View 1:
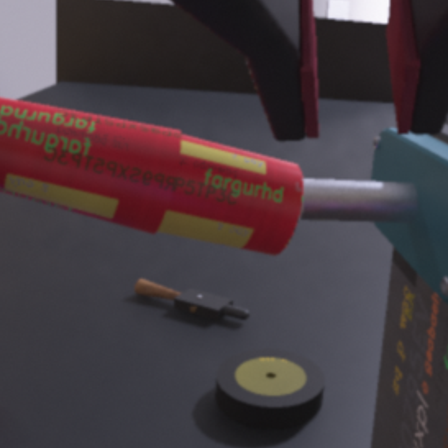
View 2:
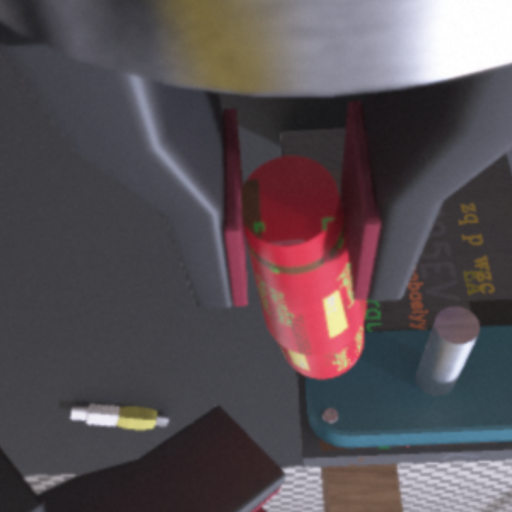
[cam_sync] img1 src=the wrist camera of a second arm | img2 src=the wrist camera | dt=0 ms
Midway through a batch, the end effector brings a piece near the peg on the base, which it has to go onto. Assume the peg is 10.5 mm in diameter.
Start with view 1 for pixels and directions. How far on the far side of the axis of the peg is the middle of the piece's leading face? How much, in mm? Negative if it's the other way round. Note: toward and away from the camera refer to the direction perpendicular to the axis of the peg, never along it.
-34
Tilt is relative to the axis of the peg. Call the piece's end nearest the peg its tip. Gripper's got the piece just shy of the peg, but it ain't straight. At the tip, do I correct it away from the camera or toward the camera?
Toward
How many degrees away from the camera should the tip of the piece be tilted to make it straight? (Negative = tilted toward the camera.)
-10°
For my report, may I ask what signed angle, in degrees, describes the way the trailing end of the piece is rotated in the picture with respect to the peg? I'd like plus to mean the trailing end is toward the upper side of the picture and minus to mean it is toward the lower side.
+11°
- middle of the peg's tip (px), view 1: [299, 199]
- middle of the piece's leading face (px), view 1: [284, 209]
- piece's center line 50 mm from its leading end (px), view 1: [17, 147]
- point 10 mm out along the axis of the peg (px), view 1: [260, 198]
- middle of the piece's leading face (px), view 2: [321, 338]
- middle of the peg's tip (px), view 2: [457, 325]
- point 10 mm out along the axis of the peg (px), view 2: [466, 303]
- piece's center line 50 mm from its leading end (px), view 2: [302, 256]
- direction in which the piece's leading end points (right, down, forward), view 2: [0.16, 0.28, 0.95]
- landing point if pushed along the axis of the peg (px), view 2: [320, 356]
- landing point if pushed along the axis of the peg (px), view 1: [329, 211]
